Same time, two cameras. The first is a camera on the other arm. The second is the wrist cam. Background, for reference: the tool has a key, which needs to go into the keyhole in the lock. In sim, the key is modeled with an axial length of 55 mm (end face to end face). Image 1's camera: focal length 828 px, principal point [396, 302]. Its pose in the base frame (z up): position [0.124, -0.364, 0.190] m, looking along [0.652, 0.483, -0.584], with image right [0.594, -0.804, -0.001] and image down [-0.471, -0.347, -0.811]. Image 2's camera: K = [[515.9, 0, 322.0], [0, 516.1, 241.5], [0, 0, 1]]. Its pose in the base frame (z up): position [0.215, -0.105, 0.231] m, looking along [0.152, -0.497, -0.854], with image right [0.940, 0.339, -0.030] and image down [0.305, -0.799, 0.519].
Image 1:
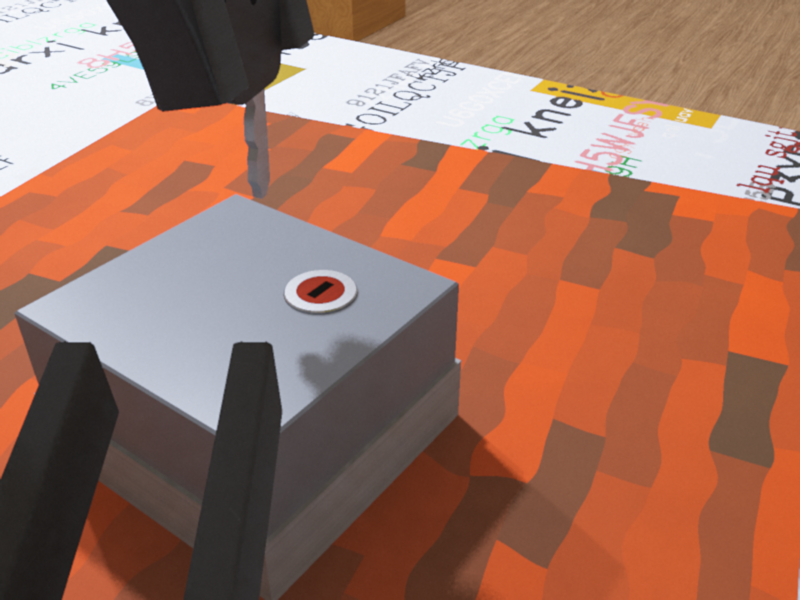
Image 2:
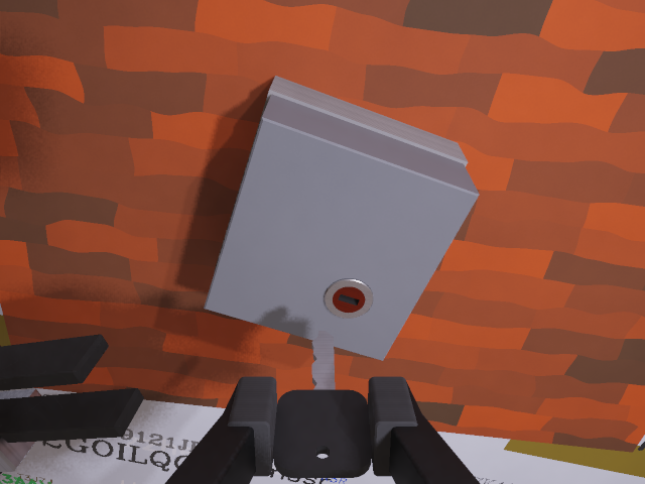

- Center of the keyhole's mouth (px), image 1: [320, 289]
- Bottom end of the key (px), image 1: [259, 196]
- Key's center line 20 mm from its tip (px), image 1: [254, 121]
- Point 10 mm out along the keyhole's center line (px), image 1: [318, 260]
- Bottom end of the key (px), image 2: [322, 333]
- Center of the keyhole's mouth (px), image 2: [348, 299]
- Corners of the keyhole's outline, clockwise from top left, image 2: [340, 294], [359, 299], [356, 305], [337, 299]
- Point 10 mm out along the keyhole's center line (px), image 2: [349, 314]
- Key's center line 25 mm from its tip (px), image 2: [322, 387]
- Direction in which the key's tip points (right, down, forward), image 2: [0.00, -0.54, 0.84]
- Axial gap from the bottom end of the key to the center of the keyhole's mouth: 34.0 mm
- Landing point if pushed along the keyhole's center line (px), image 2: [324, 279]
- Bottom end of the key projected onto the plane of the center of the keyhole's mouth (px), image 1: [271, 303]
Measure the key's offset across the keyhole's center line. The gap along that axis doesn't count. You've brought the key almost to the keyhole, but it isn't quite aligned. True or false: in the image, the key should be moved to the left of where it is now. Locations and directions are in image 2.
False
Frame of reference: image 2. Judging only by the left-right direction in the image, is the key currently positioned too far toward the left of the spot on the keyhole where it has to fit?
Yes
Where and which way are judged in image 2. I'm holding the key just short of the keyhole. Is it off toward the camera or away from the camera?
It's off toward the camera.
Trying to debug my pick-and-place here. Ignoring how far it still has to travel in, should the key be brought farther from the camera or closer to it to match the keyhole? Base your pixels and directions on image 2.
Farther
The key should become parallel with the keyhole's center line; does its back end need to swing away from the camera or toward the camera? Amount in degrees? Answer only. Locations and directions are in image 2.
1 deg toward
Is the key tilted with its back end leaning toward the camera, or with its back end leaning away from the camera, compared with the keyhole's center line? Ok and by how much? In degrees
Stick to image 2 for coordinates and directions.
1 deg away
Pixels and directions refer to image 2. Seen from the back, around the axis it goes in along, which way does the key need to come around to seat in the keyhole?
Clockwise
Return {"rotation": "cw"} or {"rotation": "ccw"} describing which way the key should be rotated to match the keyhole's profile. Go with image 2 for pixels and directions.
{"rotation": "cw"}
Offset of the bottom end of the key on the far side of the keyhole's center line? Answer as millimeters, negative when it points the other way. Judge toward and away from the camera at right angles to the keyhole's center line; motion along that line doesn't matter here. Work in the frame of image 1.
-4.8
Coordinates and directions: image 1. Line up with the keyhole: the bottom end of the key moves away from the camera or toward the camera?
Away
